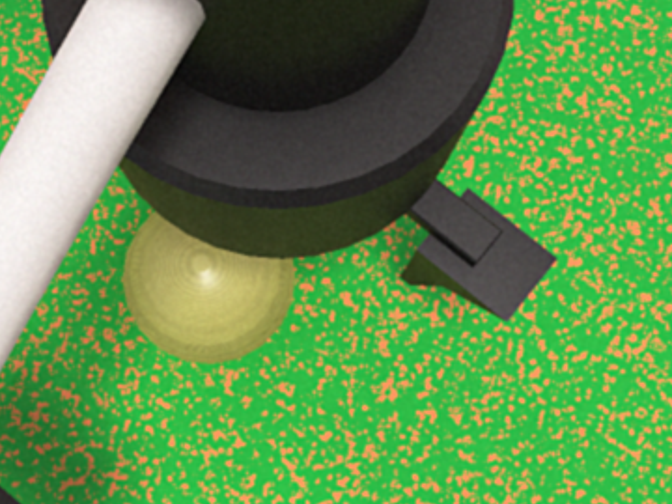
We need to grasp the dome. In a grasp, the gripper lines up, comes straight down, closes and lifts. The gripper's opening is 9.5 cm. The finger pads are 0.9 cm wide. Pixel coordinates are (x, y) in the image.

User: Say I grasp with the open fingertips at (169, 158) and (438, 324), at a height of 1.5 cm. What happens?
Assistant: A finger catches its edge, and pushes it aside.
